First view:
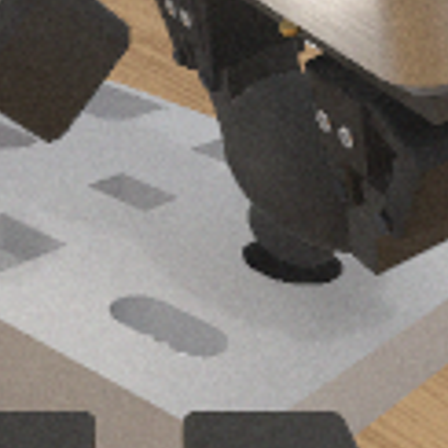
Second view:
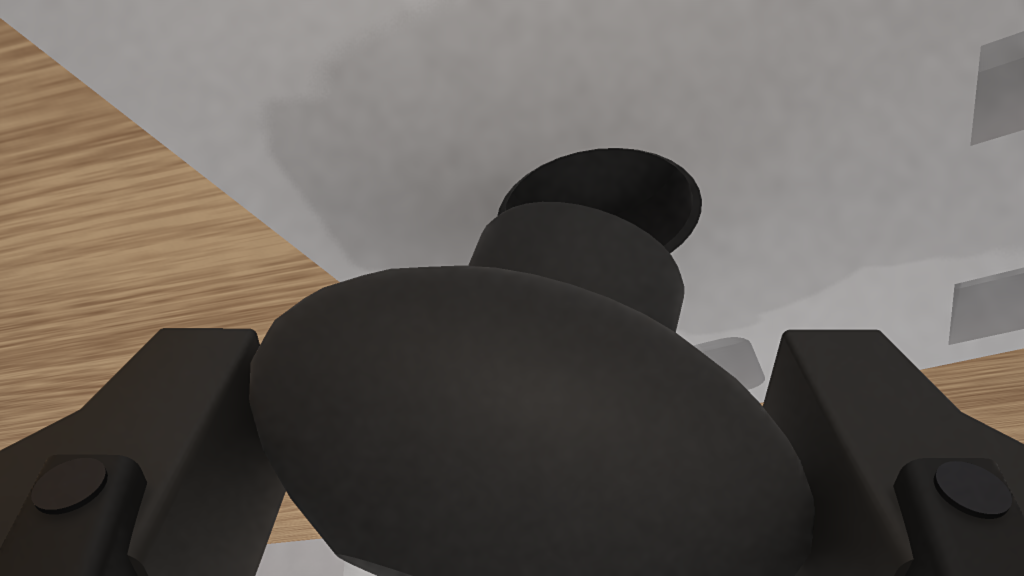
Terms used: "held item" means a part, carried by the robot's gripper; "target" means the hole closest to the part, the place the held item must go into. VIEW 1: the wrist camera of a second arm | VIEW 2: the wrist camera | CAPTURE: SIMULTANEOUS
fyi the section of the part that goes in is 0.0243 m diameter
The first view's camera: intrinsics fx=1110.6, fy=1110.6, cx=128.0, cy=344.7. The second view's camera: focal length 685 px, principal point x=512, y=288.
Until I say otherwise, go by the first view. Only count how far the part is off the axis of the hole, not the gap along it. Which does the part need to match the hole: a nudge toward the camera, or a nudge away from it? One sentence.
It needs a nudge away from the camera.

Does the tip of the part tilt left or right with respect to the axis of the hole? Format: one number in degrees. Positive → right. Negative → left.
-15

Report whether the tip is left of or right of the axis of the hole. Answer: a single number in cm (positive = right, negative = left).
-0.18

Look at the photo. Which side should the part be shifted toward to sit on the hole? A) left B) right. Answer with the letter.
B

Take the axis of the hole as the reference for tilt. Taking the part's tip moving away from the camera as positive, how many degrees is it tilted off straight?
14°

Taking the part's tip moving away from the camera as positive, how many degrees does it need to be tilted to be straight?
-14°
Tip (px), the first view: x=290, y=232
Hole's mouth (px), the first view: x=292, y=260
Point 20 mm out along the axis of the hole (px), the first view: x=306, y=189
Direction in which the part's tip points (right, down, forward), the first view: [-0.31, 0.63, 0.71]
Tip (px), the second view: x=581, y=265
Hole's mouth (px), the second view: x=598, y=221
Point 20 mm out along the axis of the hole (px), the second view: x=616, y=357
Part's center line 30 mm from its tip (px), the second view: x=499, y=518
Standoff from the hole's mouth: 1.03 cm
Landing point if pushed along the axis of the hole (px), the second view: x=573, y=198
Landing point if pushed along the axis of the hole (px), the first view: x=283, y=268
